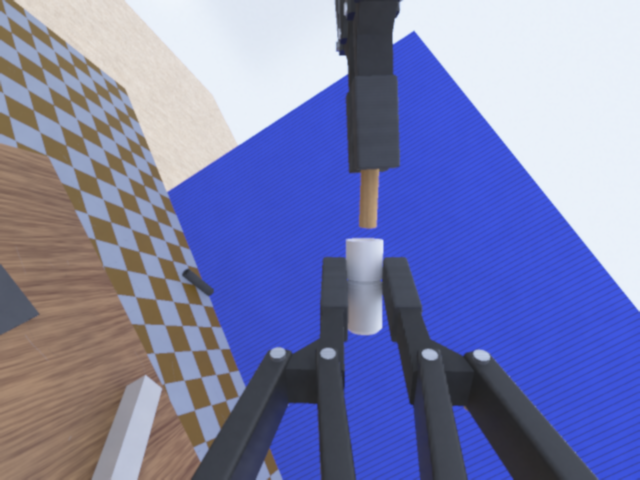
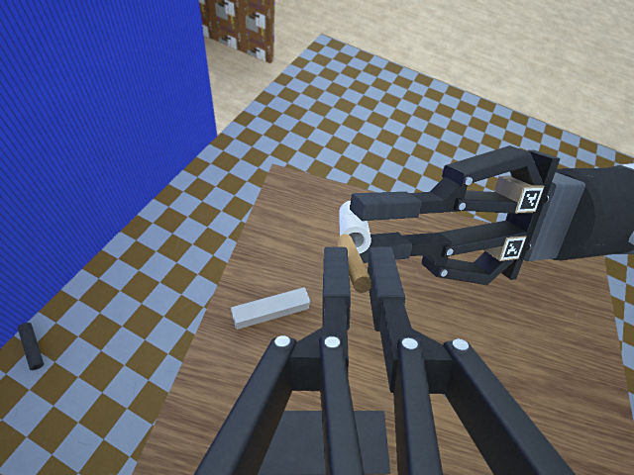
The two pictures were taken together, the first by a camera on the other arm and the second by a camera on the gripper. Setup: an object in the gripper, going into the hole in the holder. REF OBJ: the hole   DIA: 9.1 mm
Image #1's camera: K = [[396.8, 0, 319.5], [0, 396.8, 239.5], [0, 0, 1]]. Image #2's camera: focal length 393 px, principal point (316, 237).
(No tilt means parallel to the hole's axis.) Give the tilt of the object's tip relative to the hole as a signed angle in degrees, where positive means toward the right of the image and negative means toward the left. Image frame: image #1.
-2°

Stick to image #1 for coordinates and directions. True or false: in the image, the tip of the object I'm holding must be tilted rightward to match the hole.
True

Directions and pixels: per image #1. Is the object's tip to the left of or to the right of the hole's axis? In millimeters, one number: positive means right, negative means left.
1

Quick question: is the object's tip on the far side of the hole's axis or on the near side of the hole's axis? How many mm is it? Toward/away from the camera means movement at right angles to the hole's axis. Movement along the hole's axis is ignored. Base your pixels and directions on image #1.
Far side, 6 mm

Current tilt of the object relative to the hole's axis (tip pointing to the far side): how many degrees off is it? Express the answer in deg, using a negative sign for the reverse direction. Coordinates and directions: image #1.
9

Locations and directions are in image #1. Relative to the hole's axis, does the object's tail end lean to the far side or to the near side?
Near side
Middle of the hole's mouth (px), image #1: (364, 240)
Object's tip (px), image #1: (367, 226)
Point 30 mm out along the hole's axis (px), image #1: (364, 171)
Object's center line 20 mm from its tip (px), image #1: (369, 182)
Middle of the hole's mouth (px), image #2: (355, 240)
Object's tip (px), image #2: (344, 241)
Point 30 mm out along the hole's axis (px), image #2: (359, 269)
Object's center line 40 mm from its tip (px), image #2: (361, 282)
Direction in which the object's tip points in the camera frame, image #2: [-0.12, -0.42, 0.90]
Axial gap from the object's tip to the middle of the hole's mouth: 6 mm
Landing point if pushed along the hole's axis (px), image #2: (344, 236)
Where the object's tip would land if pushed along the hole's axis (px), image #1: (367, 238)
